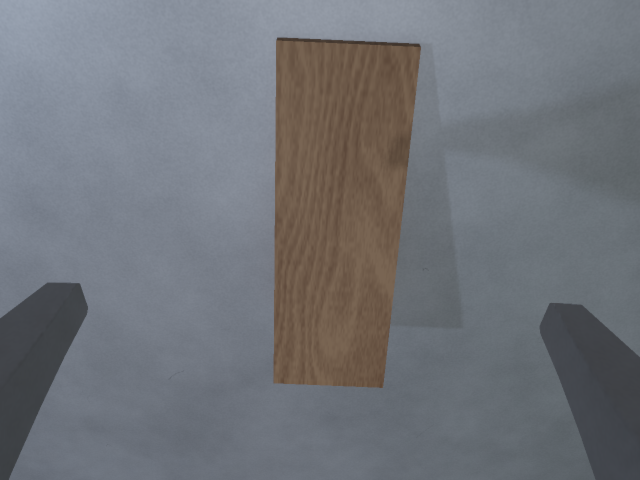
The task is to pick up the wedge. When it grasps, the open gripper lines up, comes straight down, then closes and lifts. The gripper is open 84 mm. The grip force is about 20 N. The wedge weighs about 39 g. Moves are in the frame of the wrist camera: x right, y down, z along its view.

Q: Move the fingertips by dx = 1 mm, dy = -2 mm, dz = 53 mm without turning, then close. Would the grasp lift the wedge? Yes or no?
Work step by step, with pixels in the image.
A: Open fingertips: [175, 269] and [465, 281]
Their height above the table: 26 mm
Way in: clear.
Between the pads: nothing. They close 6 mm short of it.
Answer: No
